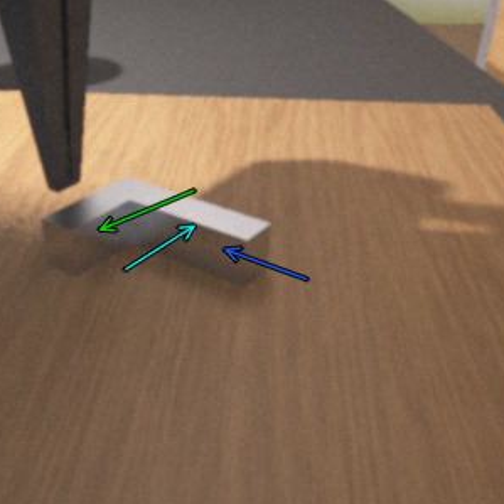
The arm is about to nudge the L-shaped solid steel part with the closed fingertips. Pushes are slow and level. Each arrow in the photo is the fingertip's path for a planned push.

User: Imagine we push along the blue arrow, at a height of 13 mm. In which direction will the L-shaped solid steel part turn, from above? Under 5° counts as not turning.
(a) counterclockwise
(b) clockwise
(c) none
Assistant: c
